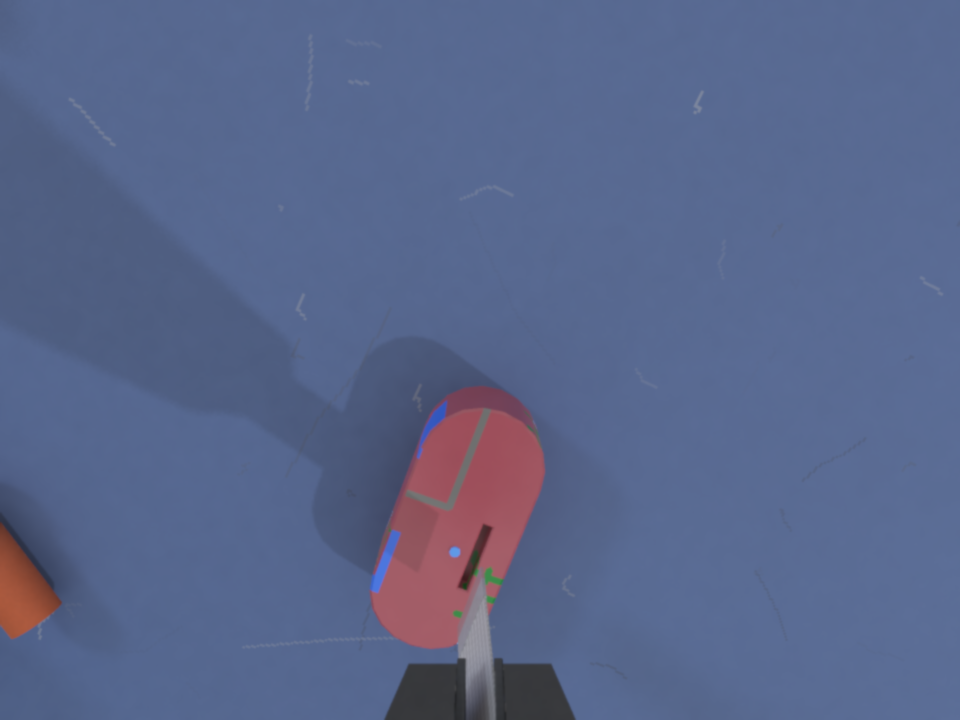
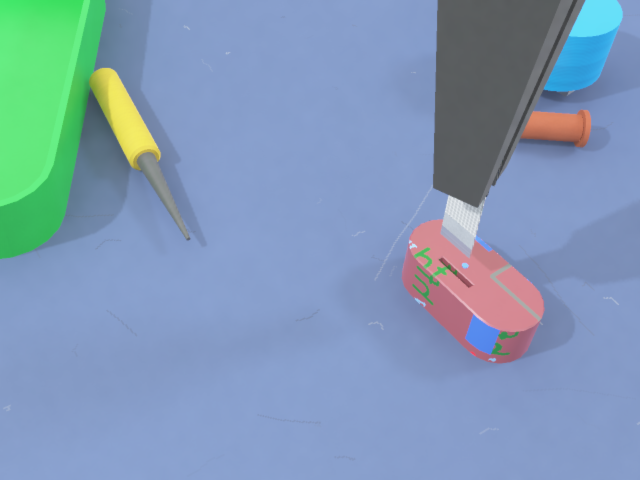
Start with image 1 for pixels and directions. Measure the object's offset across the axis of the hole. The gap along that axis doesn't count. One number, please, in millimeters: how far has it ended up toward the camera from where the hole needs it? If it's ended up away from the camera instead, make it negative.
-2.7 mm
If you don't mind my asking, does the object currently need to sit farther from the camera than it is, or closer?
closer
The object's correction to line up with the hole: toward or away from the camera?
Toward
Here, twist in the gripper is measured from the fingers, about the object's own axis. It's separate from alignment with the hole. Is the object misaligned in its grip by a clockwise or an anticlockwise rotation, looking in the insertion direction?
Clockwise
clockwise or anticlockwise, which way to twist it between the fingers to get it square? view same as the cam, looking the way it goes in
anticlockwise
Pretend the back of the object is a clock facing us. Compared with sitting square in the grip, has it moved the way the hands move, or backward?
It has moved the way the hands move, 20°.
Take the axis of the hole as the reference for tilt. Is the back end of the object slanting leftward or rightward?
It slants rightward.
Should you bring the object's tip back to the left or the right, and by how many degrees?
The right, 3°
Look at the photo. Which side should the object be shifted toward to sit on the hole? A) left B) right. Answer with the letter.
B
